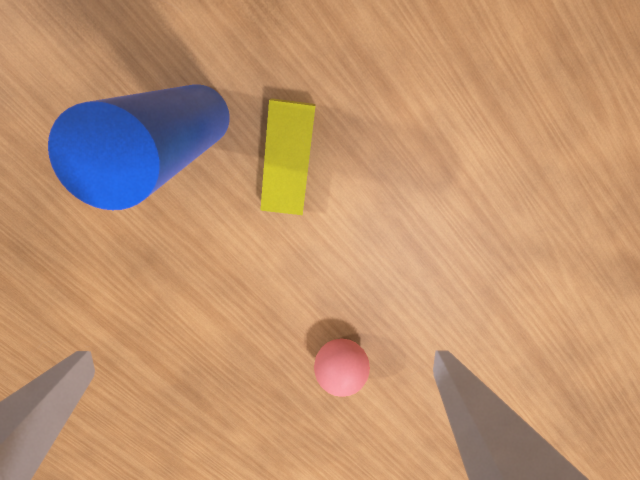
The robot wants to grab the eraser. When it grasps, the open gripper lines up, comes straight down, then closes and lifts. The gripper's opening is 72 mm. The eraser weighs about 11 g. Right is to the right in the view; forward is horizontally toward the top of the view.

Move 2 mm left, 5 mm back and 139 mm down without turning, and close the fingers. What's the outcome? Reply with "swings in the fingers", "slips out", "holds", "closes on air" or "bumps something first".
holds
